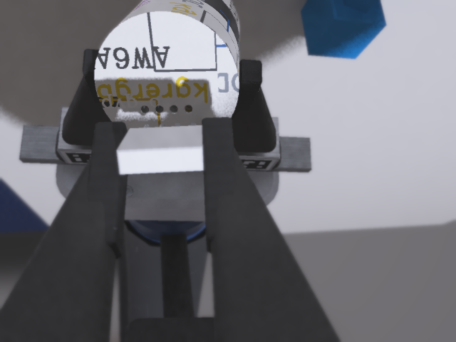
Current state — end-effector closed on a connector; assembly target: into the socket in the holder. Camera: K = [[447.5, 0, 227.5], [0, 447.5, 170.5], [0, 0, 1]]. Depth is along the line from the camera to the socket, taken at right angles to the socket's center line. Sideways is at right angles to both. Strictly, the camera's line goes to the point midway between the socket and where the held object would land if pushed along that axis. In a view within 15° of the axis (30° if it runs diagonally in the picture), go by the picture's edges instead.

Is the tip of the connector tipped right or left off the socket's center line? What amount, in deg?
0 deg

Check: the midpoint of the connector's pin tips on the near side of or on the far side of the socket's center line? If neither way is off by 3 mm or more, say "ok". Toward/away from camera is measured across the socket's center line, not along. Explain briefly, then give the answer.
Tip at (170, 126), socket at (166, 109)
Gap along the axis ≈ 6.2 mm
Pushed straight in, it lands at (173, 115)
Its miss has a component of 3.0 px to the far side
Scale that way ≈ 3.78 px/mm
Offset = 3.0 / 3.78 = 0.8 mm
Answer: ok

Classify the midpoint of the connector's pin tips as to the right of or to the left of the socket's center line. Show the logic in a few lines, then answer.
Tip at (170, 126), socket at (166, 109)
Gap along the axis ≈ 6.2 mm
Pushed straight in, it lands at (173, 115)
Its miss has a component of 8.5 px right
Scale that way ≈ 4.22 px/mm
Offset = 8.5 / 4.22 = 2.0 mm
Answer: right

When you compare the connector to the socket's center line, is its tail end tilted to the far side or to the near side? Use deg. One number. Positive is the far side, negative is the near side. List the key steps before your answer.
If it were straight, the connector would be seen about 27° from end-on
It's seen about 15° from end-on
Its tail end leans 27 - 15 = 12° to the near side, so its tip points to the far side
Answer: -12

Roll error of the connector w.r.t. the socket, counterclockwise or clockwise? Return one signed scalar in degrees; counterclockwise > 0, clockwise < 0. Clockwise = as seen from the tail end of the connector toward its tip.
0

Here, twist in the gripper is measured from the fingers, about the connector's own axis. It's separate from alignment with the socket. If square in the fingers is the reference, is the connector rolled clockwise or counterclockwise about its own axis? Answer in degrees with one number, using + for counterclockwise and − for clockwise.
0
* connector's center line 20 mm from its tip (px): (162, 153)
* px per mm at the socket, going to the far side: 3.8
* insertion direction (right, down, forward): [0.03, -0.52, 0.86]
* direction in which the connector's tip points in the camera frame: [-0.05, -0.35, 0.94]
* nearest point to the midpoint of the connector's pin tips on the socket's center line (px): (162, 120)
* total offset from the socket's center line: 2.2 mm
